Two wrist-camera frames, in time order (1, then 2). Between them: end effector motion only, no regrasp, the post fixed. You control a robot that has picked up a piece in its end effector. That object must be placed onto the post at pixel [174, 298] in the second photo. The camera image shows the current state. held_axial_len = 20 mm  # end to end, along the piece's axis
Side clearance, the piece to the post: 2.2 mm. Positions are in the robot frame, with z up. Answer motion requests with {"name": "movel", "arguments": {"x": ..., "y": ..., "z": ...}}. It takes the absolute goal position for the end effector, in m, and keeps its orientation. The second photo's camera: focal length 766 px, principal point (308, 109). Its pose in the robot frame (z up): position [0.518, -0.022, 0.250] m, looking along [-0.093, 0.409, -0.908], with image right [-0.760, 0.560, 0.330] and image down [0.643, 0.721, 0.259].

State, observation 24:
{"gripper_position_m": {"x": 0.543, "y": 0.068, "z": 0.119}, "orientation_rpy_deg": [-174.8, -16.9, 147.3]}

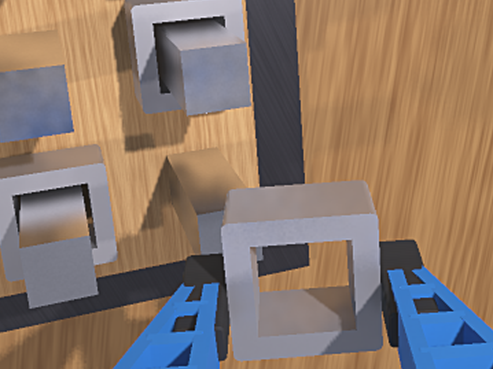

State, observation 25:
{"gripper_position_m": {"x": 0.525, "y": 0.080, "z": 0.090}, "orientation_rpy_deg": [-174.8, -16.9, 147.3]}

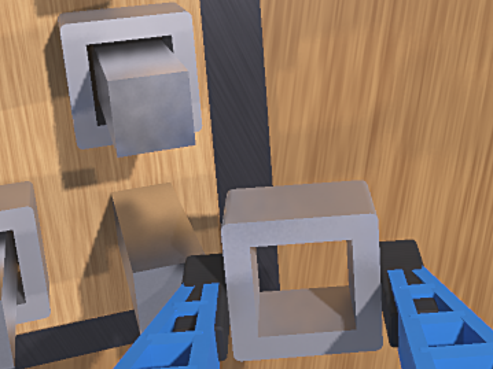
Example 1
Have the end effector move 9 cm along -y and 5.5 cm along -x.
{"name": "movel", "arguments": {"x": 0.470, "y": -0.010, "z": 0.090}}

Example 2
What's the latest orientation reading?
[-174.8, -16.9, 147.3]

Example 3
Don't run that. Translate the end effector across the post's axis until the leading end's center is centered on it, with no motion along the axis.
{"name": "movel", "arguments": {"x": 0.557, "y": 0.071, "z": 0.090}}

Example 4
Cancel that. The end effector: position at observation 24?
{"x": 0.543, "y": 0.068, "z": 0.119}
